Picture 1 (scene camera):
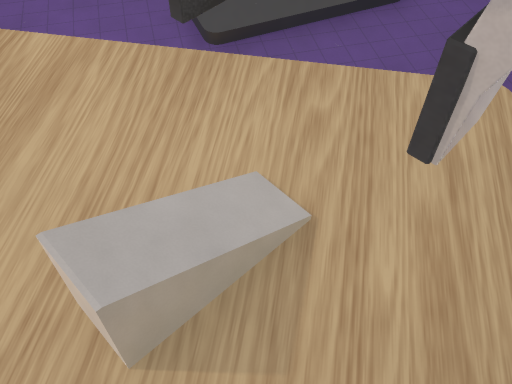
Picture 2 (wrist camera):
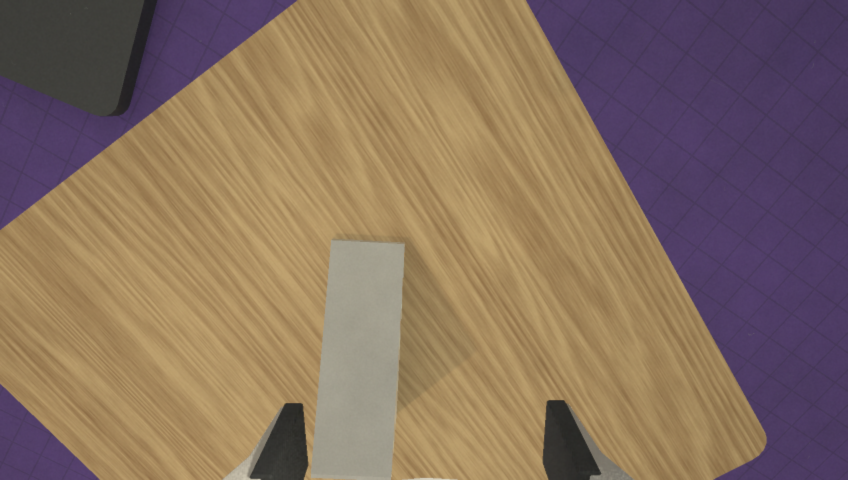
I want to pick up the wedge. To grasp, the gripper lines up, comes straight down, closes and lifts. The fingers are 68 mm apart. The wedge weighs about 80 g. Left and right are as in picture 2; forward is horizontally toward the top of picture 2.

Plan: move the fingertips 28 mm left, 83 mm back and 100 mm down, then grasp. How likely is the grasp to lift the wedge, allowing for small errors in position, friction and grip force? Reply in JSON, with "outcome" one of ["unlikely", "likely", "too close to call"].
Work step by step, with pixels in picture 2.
Open fingertips: (309, 442) and (434, 440)
Their height above the table: 4 mm
Way in: clear.
Between the pads: nothing. They close 5 mm to the side of it.
Answer: {"outcome": "unlikely"}

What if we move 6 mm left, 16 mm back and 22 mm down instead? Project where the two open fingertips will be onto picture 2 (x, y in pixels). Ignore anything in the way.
(308, 431) and (507, 429)
